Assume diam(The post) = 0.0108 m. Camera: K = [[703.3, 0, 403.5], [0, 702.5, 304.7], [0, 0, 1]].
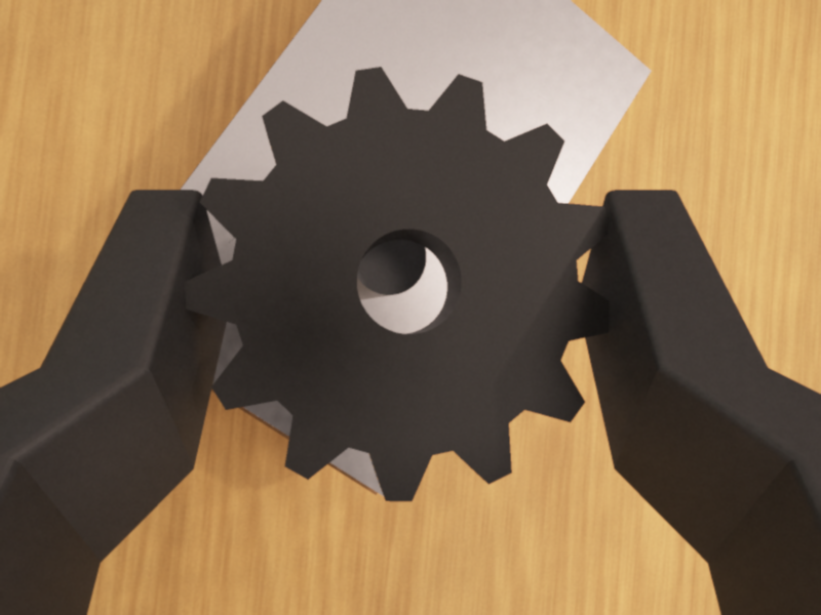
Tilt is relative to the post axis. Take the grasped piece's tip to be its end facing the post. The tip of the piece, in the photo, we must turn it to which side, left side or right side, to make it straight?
left
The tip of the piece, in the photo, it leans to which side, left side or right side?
right
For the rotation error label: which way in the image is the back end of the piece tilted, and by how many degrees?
Left, 9°
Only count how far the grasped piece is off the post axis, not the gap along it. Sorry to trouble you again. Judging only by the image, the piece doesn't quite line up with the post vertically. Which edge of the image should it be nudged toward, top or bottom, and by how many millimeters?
Top, 4.4 mm
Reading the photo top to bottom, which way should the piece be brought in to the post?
Toward the top
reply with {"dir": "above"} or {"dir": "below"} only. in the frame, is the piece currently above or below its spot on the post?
{"dir": "below"}
